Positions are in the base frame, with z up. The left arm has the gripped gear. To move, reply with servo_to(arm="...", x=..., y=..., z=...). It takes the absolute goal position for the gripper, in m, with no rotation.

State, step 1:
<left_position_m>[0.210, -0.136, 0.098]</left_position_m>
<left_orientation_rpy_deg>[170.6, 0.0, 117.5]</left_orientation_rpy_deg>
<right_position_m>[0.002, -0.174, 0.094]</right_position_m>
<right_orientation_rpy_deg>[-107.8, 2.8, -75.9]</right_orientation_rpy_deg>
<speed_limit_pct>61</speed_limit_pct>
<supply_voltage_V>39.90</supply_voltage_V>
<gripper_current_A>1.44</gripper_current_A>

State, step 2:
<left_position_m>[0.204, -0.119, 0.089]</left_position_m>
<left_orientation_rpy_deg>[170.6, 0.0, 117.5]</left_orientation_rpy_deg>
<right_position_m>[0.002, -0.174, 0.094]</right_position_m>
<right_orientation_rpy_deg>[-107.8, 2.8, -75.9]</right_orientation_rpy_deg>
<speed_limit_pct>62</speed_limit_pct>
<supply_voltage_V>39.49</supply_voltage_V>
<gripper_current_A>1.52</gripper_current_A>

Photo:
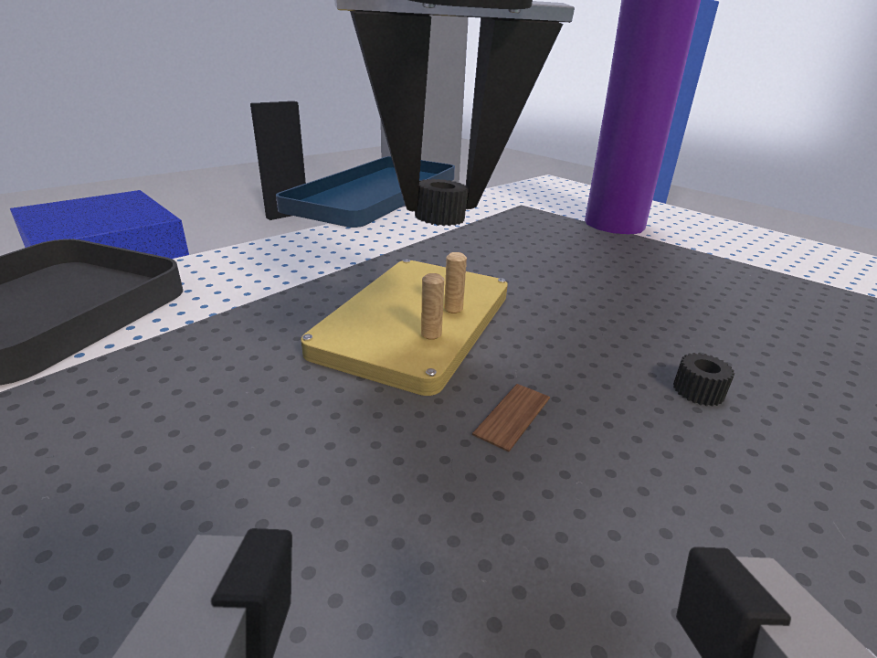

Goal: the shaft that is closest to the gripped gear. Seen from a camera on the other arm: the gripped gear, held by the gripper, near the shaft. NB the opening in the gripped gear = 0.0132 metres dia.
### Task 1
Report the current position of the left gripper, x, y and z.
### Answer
[0.204, -0.119, 0.089]
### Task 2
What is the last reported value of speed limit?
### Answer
62%
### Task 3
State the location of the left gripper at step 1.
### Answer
[0.210, -0.136, 0.098]
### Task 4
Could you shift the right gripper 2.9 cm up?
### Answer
servo_to(arm="right", x=0.002, y=-0.174, z=0.123)
